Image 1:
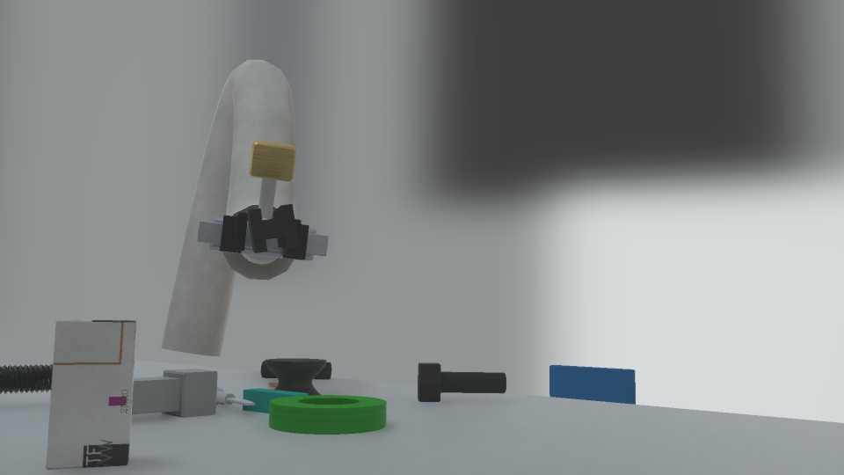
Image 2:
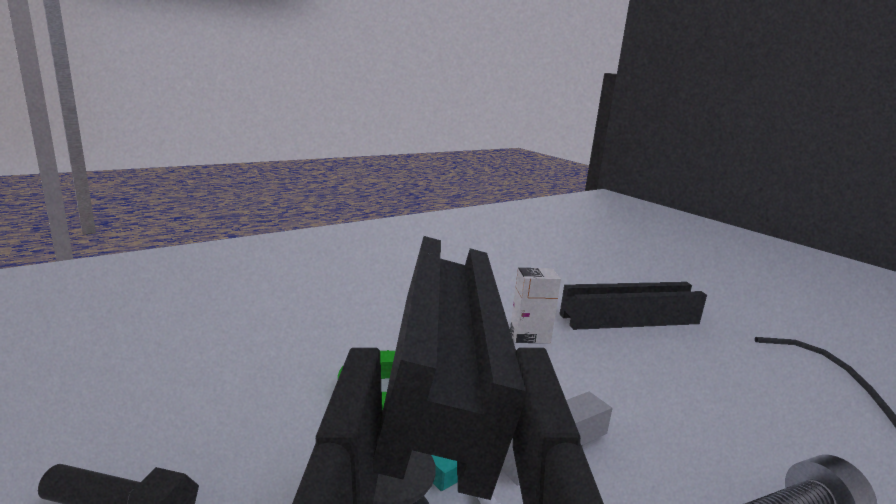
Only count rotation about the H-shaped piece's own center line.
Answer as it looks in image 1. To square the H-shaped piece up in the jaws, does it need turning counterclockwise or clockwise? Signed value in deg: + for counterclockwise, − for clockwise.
-16
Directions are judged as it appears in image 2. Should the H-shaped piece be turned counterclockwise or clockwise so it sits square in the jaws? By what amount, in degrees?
Counterclockwise, 16 degrees
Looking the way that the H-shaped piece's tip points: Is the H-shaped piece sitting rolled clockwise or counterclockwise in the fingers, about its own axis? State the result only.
Clockwise
